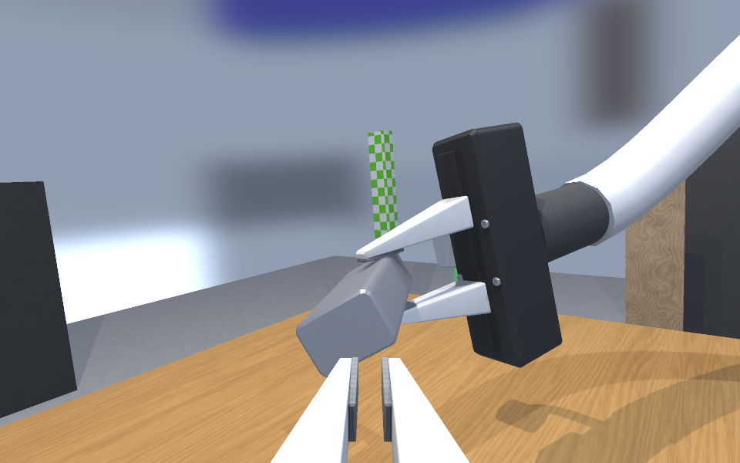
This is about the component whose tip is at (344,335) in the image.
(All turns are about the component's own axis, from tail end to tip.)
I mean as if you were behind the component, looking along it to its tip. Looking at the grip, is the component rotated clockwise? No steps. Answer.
yes

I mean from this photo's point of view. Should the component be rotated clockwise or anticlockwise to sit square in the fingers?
clockwise

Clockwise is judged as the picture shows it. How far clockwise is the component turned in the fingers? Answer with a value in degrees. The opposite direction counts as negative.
-19

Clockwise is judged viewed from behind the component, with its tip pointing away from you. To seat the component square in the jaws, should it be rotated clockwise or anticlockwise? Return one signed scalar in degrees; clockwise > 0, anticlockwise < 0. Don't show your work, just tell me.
-19
